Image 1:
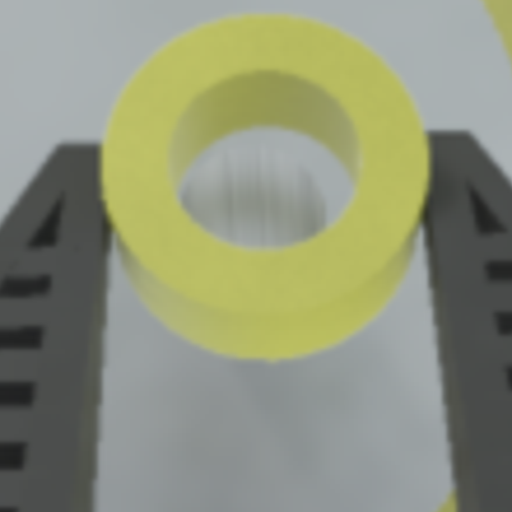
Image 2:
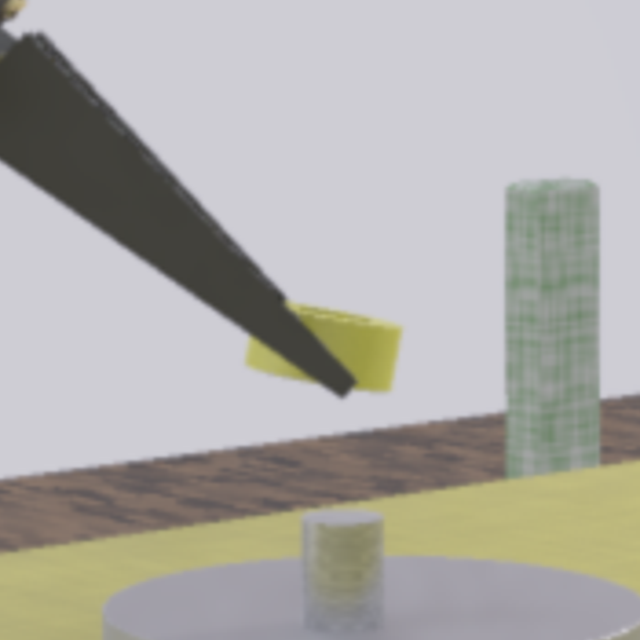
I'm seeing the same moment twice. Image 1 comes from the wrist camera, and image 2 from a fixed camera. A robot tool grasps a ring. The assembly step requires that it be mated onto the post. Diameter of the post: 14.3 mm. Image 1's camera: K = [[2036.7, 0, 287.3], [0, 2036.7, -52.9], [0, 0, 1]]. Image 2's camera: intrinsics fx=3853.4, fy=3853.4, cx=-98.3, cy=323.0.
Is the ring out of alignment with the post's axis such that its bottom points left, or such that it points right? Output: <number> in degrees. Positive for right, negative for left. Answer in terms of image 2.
-11

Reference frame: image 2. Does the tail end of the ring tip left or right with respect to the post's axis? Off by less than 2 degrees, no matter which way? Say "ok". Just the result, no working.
right

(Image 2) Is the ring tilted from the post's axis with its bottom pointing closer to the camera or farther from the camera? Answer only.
closer

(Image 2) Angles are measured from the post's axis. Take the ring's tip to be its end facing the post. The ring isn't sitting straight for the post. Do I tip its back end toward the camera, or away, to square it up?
Toward
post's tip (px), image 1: (252, 218)
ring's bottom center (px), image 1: (266, 211)
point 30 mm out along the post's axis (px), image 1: (266, 150)
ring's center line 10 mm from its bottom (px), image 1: (265, 165)
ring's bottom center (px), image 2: (317, 378)
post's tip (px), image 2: (342, 517)
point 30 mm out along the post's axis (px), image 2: (340, 345)
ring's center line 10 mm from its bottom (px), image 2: (327, 321)
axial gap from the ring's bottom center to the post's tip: 24.4 mm
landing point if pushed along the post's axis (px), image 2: (319, 517)
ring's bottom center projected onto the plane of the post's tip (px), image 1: (255, 259)
